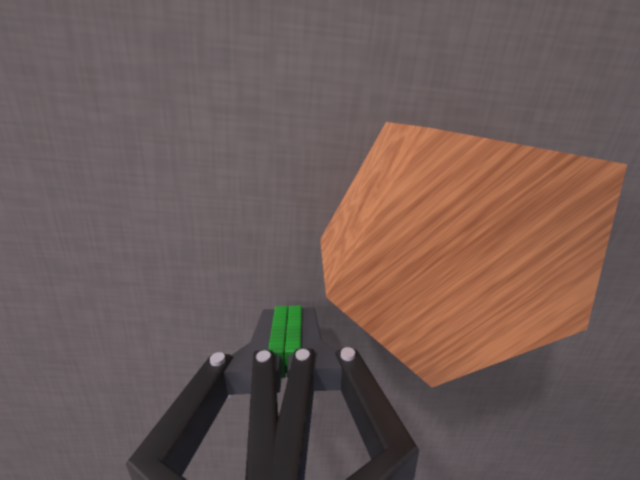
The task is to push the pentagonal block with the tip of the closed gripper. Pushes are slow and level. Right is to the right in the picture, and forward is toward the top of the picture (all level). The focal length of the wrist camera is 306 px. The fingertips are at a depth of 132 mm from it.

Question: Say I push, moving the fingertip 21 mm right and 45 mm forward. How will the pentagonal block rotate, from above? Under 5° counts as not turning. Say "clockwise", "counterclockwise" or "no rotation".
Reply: clockwise
